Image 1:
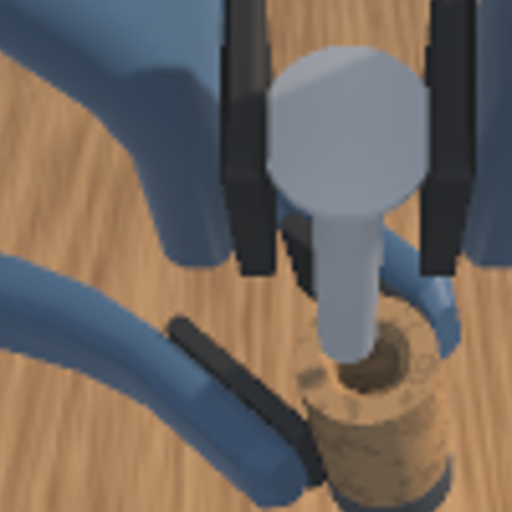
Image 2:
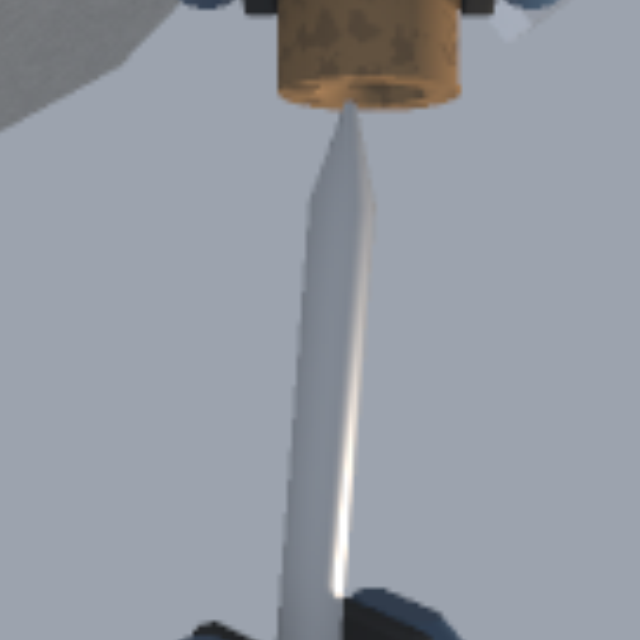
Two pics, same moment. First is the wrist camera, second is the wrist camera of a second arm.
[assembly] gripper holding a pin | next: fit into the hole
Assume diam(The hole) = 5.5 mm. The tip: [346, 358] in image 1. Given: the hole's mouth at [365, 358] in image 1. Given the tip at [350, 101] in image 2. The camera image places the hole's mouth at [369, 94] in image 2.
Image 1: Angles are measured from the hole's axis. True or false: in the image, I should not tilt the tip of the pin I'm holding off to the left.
True
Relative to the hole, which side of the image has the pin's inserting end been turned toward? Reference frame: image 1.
Left
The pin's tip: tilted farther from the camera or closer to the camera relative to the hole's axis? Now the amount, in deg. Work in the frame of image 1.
farther, 14°
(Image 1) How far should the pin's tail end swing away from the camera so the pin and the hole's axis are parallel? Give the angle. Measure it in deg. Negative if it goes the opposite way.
14
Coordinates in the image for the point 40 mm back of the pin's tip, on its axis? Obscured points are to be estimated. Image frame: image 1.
[347, 184]
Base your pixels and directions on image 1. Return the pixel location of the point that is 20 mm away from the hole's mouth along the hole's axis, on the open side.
[338, 229]
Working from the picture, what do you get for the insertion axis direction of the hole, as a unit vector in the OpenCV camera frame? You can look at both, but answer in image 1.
[0.13, 0.37, 0.92]
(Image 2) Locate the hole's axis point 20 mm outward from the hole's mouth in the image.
[369, 393]
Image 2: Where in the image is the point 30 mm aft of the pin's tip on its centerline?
[316, 534]
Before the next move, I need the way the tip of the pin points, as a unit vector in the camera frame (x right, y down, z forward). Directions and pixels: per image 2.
[0.08, -0.98, -0.16]
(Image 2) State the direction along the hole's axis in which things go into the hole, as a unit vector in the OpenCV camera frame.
[0.00, -1.00, 0.08]
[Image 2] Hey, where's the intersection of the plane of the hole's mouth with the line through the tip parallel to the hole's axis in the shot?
[350, 91]
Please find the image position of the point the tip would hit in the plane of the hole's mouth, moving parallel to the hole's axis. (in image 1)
[347, 361]
